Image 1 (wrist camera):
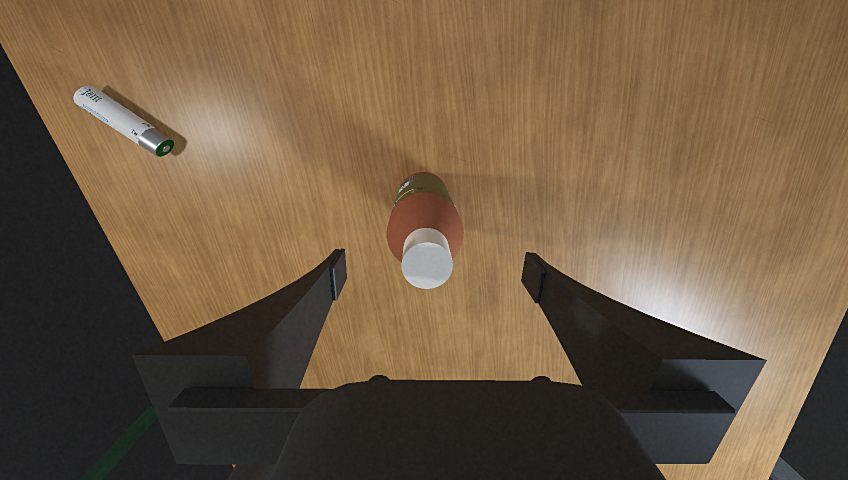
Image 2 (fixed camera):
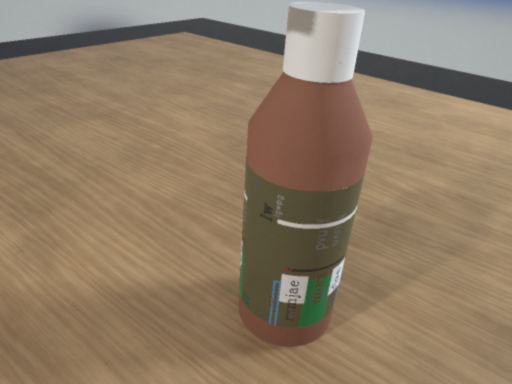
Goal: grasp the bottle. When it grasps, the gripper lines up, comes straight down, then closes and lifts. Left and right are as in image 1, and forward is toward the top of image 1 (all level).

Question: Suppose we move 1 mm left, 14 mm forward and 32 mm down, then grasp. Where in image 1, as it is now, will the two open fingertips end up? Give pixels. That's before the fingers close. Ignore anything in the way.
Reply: (353, 218) and (505, 221)

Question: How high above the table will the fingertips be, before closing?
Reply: 139 mm

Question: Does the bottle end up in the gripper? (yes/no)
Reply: no

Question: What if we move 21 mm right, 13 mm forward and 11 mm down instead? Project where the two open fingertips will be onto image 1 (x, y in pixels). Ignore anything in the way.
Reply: (390, 231) and (559, 234)

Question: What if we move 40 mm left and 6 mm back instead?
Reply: (267, 275) and (443, 278)
